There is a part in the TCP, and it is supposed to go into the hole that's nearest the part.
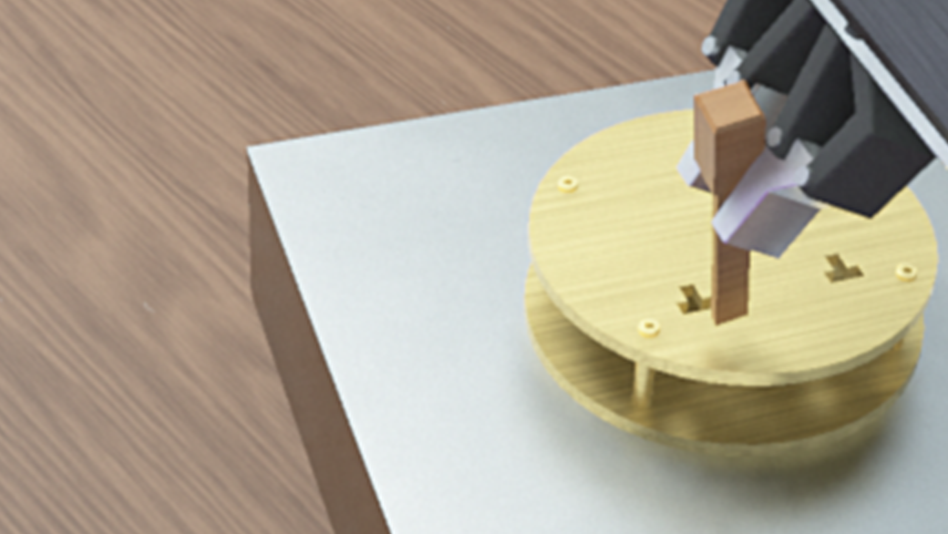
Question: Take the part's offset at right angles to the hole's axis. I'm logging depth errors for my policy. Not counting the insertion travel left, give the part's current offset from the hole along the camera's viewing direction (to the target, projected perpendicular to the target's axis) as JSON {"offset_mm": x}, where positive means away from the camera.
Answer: {"offset_mm": -12.1}
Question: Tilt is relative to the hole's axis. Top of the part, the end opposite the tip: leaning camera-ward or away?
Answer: Camera-ward
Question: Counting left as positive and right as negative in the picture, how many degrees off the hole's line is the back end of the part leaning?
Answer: 4°
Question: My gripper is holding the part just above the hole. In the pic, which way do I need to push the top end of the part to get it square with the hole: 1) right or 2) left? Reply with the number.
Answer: 1
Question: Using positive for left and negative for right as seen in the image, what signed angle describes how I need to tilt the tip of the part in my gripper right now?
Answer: 4°
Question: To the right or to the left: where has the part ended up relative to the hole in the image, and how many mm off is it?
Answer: To the right, 8.3 mm
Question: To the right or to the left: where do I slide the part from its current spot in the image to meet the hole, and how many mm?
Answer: To the left, 8.3 mm
